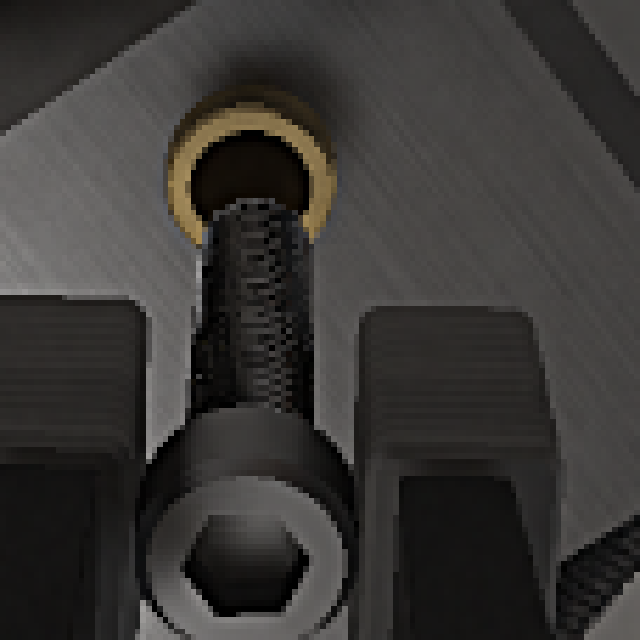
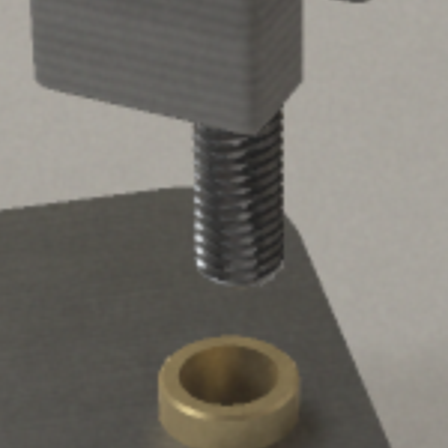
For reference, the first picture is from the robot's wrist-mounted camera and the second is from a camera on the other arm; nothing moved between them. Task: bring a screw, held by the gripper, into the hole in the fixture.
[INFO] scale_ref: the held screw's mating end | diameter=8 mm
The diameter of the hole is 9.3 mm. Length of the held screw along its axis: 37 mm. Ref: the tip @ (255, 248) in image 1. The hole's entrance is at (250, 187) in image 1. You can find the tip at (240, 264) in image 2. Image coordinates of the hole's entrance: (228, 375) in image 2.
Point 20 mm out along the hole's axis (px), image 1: (245, 317)
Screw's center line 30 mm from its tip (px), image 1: (248, 490)
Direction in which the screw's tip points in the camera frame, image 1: [-0.01, -0.27, 0.96]
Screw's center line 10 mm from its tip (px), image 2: (238, 169)
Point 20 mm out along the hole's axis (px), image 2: (225, 192)
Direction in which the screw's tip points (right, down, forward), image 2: [0.03, 0.80, 0.60]
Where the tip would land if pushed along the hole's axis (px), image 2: (241, 382)
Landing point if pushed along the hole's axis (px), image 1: (257, 168)
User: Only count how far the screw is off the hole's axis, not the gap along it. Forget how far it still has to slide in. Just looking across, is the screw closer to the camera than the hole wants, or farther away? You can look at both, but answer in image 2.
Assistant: closer
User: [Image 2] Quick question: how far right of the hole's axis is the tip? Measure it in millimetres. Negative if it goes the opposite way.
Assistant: +1.2
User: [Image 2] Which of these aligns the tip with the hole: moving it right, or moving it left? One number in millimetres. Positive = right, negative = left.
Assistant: -1.2
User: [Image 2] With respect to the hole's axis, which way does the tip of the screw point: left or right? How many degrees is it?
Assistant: 0°
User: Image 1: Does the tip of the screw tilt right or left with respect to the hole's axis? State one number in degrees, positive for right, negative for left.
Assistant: 0
